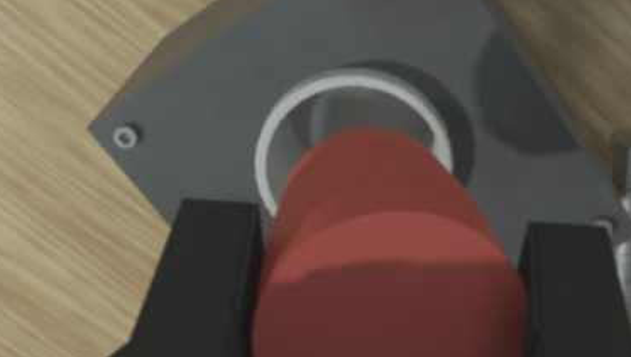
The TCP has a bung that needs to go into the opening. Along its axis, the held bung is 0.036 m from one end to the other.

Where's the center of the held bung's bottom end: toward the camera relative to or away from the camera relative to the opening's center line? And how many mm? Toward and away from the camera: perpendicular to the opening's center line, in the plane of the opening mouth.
4.5 mm toward
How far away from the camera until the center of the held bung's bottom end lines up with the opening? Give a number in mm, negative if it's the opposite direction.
4.5
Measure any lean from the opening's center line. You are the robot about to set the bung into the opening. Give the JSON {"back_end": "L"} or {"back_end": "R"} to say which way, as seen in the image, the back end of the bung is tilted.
{"back_end": "R"}
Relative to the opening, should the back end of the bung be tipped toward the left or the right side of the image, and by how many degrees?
Toward the left side, 7 degrees
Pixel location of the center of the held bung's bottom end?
(367, 206)
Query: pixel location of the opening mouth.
(353, 169)
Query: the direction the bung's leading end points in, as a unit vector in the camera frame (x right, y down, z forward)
[-0.09, -0.34, 0.93]
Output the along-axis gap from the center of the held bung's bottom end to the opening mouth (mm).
23.8
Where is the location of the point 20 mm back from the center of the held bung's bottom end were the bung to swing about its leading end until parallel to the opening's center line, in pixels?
(363, 269)
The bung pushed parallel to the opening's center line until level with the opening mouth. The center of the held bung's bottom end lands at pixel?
(370, 148)
